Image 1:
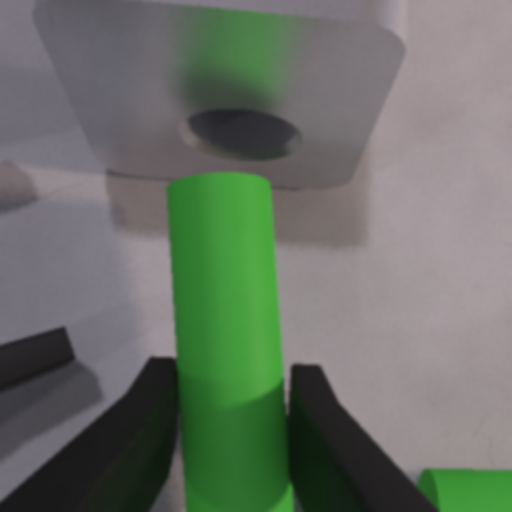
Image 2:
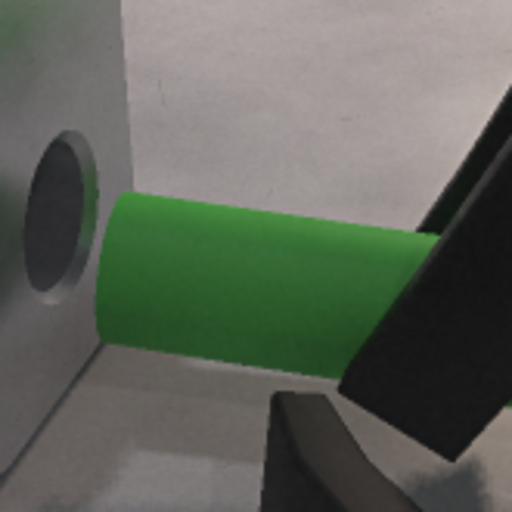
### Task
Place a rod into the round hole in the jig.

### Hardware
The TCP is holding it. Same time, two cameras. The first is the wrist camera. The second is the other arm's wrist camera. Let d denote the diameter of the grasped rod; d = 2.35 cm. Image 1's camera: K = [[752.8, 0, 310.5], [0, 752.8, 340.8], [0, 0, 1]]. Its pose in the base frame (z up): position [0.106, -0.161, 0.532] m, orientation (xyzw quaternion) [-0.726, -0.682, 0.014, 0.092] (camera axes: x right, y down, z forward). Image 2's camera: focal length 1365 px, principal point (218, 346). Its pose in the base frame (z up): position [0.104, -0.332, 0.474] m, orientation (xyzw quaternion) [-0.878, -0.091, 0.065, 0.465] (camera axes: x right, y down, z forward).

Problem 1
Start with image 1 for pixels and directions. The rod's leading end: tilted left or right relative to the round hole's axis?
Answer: left

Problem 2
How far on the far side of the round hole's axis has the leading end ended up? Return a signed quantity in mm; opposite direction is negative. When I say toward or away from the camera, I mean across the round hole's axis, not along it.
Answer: +4.8

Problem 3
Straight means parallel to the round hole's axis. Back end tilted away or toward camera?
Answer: away

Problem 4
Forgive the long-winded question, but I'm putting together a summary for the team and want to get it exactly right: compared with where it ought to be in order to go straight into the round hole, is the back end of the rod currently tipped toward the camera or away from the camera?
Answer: Away
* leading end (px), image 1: (218, 188)
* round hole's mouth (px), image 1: (241, 137)
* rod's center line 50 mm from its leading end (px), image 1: (233, 409)
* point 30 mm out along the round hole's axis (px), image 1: (234, 267)
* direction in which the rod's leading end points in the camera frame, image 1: [-0.07, -0.99, 0.07]
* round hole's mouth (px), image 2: (63, 217)
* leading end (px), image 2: (116, 267)
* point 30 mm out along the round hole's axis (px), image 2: (246, 244)
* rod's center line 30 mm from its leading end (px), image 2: (309, 296)
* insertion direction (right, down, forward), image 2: [-0.95, -0.16, 0.29]
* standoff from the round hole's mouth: 10.6 mm
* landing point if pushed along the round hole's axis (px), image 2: (54, 257)
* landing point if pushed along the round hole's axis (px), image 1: (221, 144)

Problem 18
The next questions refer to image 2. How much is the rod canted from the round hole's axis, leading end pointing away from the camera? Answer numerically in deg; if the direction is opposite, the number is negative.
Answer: -8

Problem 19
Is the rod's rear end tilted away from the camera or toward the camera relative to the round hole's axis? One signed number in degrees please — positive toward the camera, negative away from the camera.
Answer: -8
